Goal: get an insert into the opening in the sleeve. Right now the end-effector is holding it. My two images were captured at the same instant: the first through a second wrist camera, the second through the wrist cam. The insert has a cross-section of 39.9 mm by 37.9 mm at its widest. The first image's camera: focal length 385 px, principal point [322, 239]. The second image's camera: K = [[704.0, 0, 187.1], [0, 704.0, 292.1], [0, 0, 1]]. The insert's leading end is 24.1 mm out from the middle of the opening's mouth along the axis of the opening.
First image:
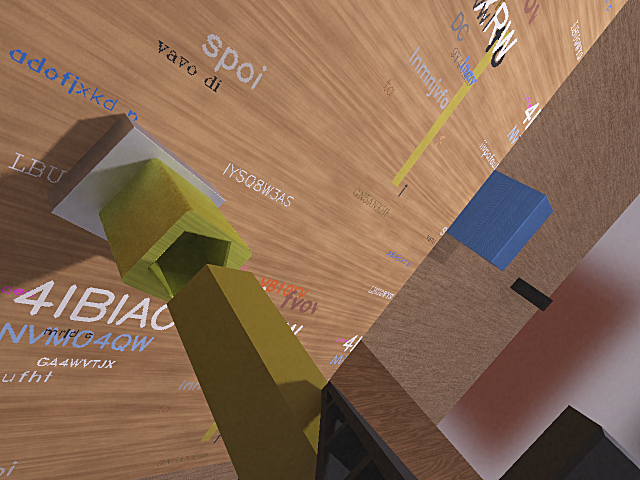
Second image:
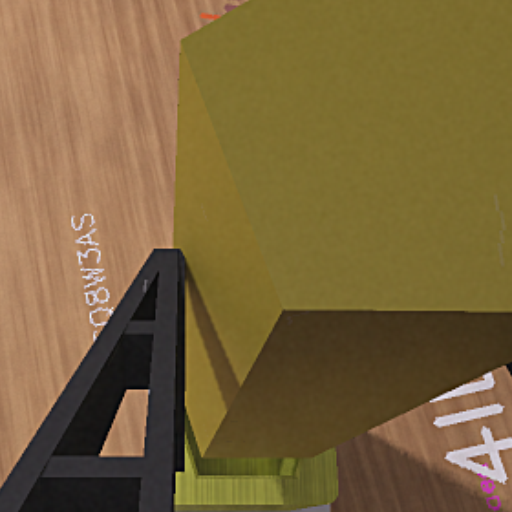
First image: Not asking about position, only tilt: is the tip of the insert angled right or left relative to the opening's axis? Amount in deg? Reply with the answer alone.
1° right
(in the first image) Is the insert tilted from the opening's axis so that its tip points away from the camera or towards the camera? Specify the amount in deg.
0°
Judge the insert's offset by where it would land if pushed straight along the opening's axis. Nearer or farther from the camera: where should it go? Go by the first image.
nearer
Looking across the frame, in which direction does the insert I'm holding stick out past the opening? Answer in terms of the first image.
To the right.
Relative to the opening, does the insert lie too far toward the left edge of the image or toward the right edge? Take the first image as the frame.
It lies too far toward the right edge.
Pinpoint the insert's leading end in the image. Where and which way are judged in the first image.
[213, 297]
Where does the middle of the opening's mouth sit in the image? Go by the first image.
[193, 265]
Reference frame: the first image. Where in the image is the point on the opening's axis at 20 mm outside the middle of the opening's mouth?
[207, 290]
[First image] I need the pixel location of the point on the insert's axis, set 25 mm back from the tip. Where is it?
[233, 335]
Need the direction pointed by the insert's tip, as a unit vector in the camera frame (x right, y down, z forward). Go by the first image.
[-0.53, -0.55, 0.65]
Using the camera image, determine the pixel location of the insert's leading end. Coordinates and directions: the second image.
[254, 383]
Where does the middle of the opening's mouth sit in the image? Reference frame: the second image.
[245, 408]
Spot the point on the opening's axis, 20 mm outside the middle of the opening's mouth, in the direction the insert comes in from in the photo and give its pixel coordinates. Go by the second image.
[253, 394]
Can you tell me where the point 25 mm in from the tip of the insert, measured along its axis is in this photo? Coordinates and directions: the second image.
[269, 359]
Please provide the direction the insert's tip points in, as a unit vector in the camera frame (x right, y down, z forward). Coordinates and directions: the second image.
[-0.03, 0.32, 0.95]
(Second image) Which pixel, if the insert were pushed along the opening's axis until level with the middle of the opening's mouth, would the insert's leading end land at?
[244, 401]
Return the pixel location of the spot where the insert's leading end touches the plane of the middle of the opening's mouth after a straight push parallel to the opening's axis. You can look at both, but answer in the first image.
[195, 267]
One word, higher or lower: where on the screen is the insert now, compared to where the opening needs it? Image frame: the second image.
higher
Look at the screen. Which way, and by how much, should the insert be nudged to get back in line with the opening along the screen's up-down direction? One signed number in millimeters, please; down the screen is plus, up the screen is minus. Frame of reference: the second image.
+2 mm
